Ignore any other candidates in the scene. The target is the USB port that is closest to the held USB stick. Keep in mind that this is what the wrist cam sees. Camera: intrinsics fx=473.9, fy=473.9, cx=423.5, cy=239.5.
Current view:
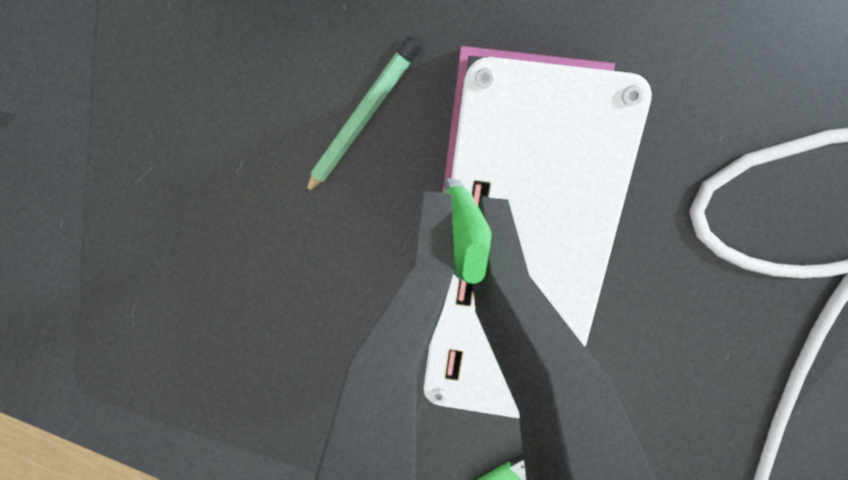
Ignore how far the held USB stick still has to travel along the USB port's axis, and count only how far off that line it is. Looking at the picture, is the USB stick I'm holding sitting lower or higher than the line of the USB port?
higher
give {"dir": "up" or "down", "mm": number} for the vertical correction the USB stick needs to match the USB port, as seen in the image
{"dir": "down", "mm": 1.9}
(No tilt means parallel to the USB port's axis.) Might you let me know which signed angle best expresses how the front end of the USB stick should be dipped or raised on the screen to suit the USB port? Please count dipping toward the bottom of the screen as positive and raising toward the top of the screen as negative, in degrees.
+1.7°
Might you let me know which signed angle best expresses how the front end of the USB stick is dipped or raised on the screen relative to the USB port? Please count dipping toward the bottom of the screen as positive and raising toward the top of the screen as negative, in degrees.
-1.7°
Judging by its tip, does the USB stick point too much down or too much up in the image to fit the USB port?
up
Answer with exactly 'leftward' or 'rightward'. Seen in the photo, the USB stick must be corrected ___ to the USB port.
rightward
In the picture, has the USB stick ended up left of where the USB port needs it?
Yes
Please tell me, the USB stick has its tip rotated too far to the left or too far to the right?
Too far to the left.
